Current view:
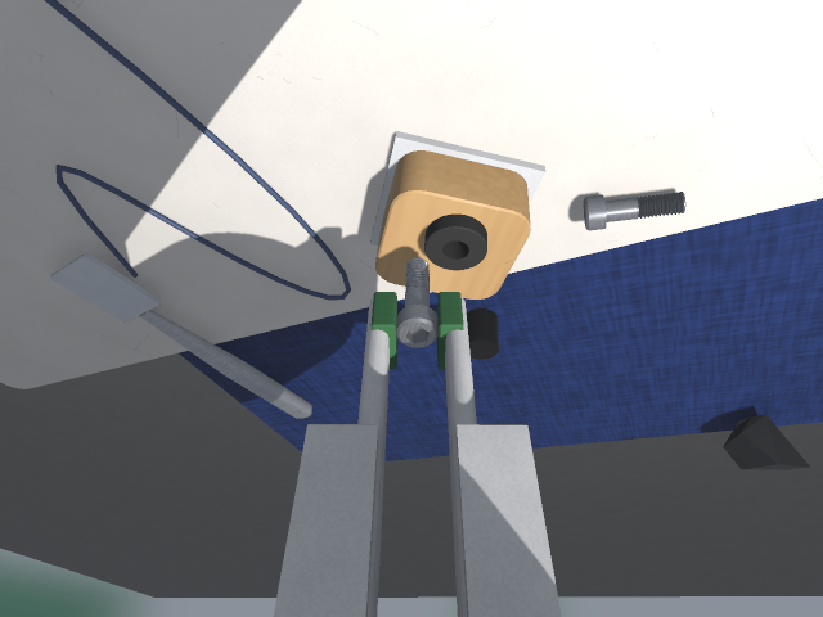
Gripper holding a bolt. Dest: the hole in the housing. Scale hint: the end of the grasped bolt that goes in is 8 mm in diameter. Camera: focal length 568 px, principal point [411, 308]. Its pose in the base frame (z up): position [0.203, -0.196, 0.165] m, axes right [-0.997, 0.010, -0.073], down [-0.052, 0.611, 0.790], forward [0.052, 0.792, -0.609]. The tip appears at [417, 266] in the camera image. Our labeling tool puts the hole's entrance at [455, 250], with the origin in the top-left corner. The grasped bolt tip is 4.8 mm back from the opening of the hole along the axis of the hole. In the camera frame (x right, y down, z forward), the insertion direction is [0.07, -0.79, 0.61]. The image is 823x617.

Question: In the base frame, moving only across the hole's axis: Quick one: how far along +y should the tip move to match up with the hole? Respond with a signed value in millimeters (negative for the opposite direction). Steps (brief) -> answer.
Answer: Move right ≈ 12.6 mm, along [-1.00, 0.02, 0.00]
Move farther from the camera ≈ -4.0 mm, along [0.02, 1.00, 0.00]
y: 12.6 × 0.02 + -4.0 × 1.0 = -3.7 mm
So: -3.7
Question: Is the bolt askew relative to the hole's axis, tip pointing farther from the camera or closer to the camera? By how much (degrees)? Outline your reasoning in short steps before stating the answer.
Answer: Tip at [417, 266]
30 mm back along its center line: [417, 327]
If it were straight, that would be at [410, 339]
The difference has a component of 10.5 px closer to the camera
At about 1.89 px/mm, that's 10.5 / 1.89 = 5.6 mm
Its tail end leans asin(5.6 / 30) = 11° that way, so its tip points farther from the camera
So: 11° farther
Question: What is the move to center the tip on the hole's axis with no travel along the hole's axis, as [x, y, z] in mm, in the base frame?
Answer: [-12.7, -3.8, 0.0]
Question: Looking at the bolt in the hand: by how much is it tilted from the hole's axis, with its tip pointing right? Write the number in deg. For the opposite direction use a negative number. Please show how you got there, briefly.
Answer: Tip at [417, 266]
30 mm back along its center line: [417, 327]
If it were straight, that would be at [410, 339]
The difference has a component of 6.1 px right
At about 3.29 px/mm, that's 6.1 / 3.29 = 1.9 mm
Its tail end leans asin(1.9 / 30) = 4° that way, so its tip points left
So: -4
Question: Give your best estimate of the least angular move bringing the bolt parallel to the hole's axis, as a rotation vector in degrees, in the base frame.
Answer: [-11, 4, 0]
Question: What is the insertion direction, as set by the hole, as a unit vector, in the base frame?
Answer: [0.00, 0.00, -1.00]
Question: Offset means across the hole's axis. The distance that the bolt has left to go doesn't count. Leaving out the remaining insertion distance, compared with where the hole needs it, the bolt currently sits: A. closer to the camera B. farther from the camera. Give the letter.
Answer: B
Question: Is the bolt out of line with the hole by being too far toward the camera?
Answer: No
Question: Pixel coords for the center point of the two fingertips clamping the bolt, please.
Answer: [417, 313]
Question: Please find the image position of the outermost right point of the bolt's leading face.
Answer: [428, 266]
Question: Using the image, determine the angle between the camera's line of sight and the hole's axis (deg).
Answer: 46
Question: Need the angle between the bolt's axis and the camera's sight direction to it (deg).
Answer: 38
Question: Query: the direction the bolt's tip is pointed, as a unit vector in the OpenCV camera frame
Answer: [0.01, -0.67, 0.75]
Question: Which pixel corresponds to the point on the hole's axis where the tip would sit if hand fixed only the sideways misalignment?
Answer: [455, 260]
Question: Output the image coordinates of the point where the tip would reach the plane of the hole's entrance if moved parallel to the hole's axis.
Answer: [418, 256]
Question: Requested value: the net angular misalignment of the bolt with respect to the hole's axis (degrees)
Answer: 11
